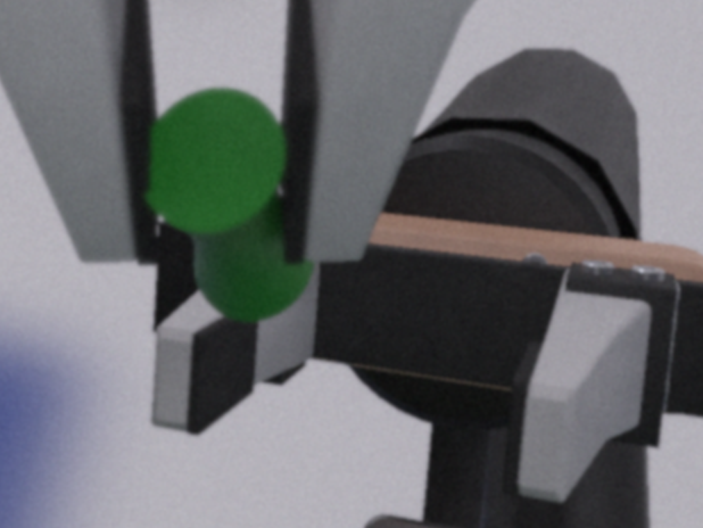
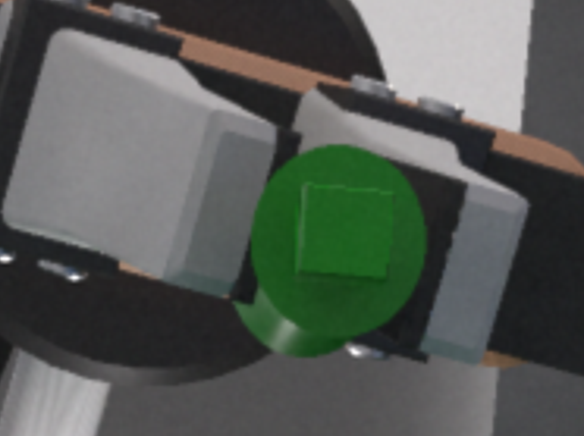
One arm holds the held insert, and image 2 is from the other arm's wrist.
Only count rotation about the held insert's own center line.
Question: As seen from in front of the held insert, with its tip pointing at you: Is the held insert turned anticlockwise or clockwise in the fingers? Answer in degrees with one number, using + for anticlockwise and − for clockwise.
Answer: 9
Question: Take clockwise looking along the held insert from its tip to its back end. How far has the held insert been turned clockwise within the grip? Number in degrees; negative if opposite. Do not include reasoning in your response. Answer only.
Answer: -9
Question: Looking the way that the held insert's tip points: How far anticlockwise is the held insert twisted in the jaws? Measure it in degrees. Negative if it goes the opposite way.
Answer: -9
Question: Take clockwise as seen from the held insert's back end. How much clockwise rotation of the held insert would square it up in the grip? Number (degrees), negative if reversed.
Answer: -9
